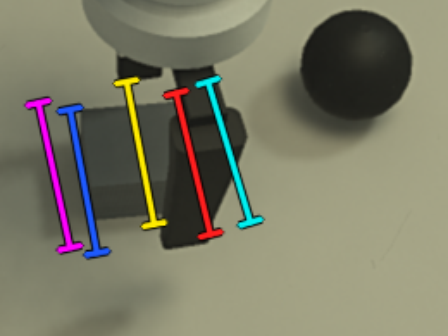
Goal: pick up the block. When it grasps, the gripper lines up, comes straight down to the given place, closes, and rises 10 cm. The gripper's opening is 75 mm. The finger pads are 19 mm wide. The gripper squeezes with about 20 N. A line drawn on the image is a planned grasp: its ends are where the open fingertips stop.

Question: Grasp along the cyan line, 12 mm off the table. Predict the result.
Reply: The fingers miss it, and close on air.
